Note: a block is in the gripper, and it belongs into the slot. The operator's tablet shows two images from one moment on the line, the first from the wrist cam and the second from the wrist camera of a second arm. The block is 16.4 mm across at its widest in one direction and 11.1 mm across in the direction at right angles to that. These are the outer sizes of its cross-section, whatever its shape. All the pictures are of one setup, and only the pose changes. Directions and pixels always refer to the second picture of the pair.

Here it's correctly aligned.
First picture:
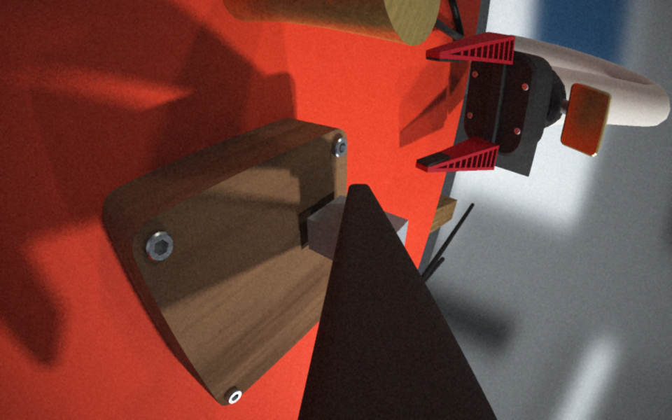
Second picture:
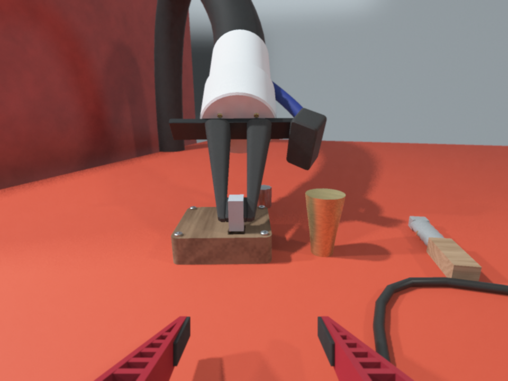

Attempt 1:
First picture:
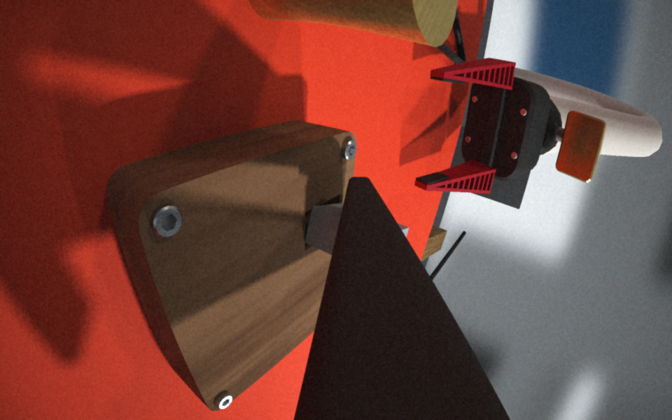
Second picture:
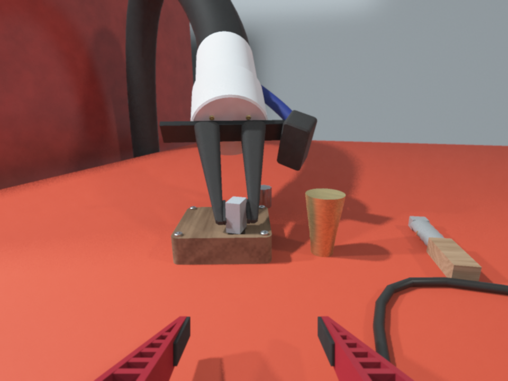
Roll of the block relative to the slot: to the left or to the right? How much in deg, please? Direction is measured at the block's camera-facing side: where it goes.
17° left
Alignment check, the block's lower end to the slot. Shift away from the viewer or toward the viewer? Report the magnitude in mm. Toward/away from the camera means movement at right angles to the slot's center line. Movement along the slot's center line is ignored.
0.1 mm toward
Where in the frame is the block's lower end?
[236, 229]

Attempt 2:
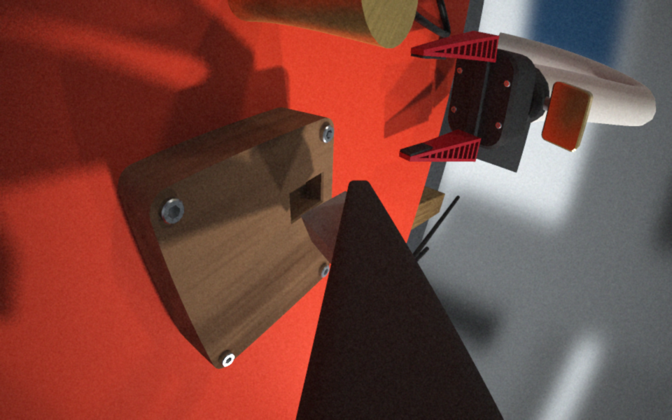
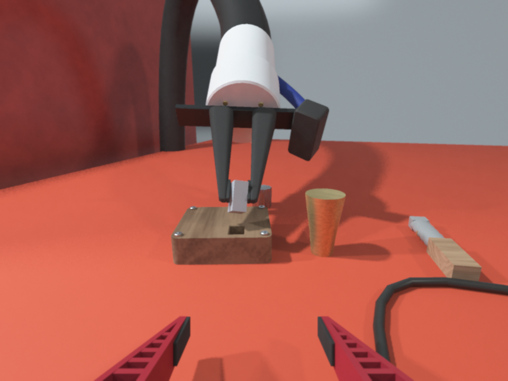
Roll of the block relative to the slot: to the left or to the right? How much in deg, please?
15° right
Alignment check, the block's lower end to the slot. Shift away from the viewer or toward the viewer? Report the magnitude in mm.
4.9 mm toward
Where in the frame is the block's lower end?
[236, 212]

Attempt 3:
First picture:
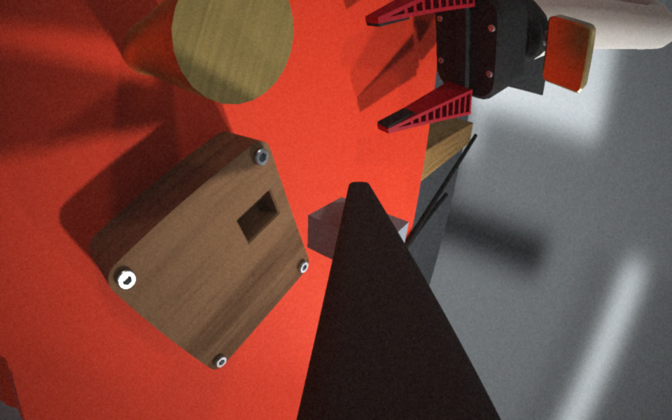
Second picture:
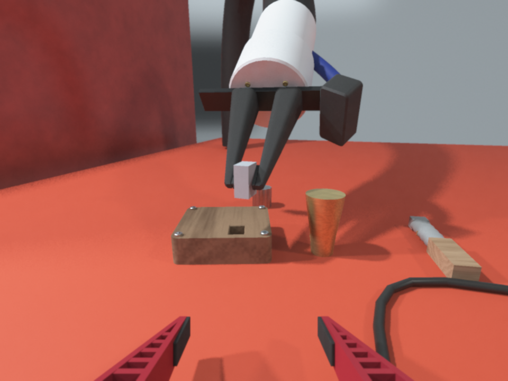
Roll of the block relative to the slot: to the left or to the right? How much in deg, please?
21° left
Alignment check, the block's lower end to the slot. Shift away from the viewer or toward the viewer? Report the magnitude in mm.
5.0 mm away
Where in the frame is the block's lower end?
[245, 195]

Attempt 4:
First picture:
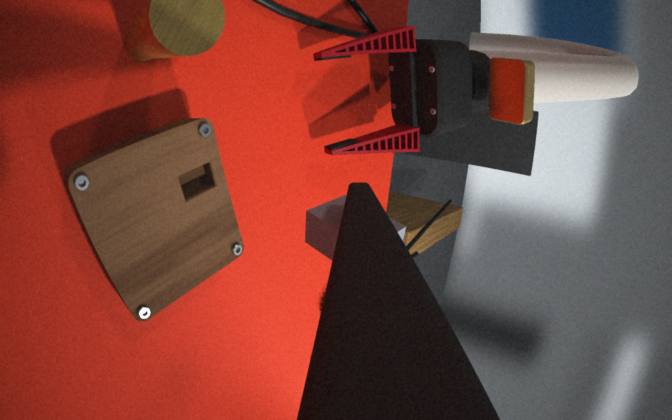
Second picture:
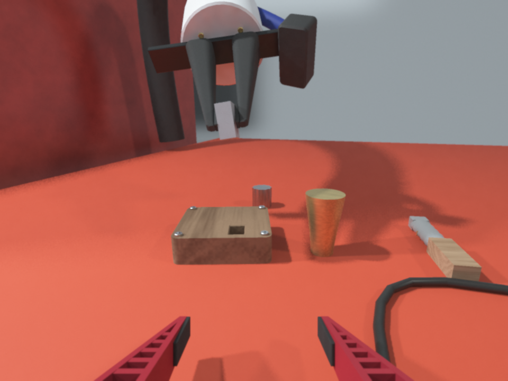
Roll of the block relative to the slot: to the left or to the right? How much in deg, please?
6° left
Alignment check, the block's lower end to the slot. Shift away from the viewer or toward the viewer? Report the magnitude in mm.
4.2 mm away
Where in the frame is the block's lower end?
[230, 138]

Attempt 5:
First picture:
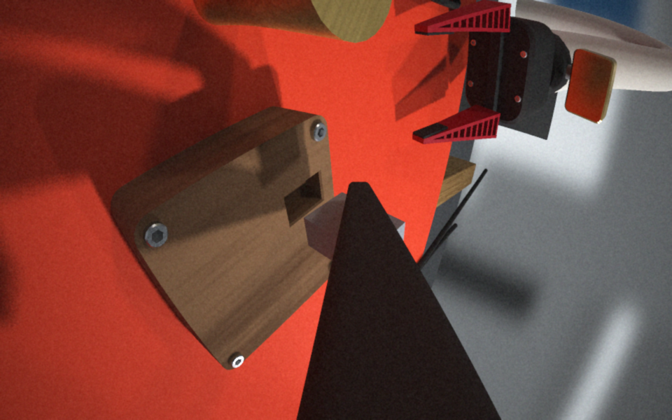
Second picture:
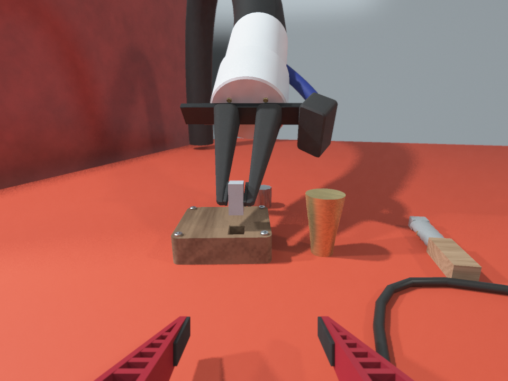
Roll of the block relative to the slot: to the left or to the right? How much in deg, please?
1° left
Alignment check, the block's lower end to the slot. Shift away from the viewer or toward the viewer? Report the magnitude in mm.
4.5 mm toward
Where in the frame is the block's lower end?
[236, 212]
